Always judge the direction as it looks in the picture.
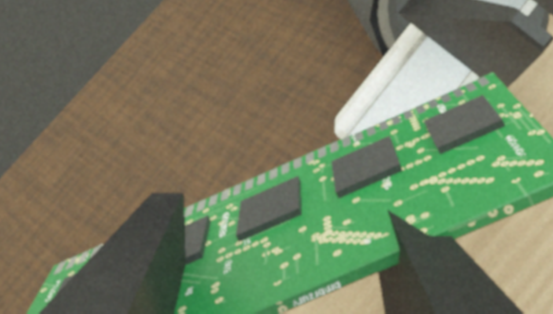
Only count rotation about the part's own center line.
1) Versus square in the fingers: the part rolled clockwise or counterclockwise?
counterclockwise
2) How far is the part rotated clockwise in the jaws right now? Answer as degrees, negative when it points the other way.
-25
